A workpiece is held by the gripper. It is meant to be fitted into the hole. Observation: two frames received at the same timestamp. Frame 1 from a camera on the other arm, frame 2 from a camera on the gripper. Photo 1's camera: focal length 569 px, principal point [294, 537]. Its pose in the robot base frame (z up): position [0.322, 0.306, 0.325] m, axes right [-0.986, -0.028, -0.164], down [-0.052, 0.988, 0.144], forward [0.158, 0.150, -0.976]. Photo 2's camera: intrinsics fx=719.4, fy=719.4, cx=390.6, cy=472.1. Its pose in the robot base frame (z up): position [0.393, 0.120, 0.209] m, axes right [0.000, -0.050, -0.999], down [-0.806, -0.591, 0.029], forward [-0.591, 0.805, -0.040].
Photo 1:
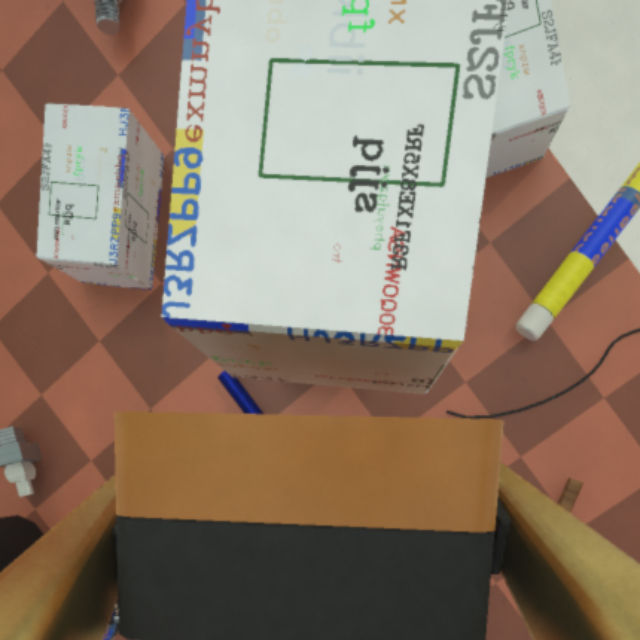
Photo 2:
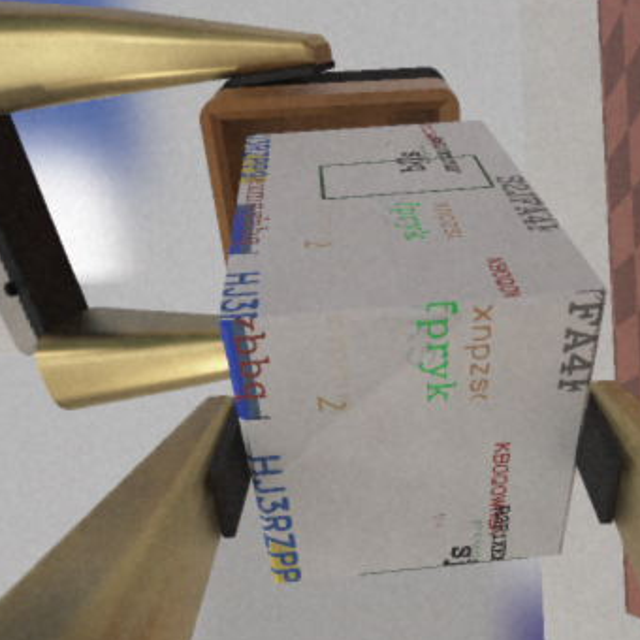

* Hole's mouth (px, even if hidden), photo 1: [316, 424]
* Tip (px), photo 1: [319, 365]
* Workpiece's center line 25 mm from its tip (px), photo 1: [333, 238]
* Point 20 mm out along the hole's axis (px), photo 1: [319, 317]
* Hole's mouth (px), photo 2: [339, 227]
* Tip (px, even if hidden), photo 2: [371, 240]
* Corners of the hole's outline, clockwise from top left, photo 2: [219, 121], [440, 110], [440, 316], [253, 327]
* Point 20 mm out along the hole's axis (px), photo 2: [338, 255]
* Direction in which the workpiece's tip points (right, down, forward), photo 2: [-0.11, -0.64, 0.76]
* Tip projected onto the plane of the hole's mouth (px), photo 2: [370, 223]
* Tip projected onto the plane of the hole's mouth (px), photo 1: [317, 425]
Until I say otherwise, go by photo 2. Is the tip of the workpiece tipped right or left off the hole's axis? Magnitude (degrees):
4° left
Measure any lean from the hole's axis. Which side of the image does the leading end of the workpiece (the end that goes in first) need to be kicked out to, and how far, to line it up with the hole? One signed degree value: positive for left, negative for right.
-4°
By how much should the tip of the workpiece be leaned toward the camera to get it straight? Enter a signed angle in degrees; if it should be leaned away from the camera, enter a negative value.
-4°
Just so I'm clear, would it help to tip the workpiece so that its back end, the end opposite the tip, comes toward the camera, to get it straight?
Yes
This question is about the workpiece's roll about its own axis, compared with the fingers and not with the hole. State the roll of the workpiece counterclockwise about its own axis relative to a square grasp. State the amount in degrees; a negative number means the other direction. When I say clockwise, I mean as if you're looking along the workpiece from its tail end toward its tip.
0
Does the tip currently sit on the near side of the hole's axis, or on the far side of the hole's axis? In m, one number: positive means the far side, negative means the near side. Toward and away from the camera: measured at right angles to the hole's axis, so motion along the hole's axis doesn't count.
-0.001
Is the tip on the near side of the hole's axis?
Yes
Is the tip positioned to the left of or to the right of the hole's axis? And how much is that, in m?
0.008 m right
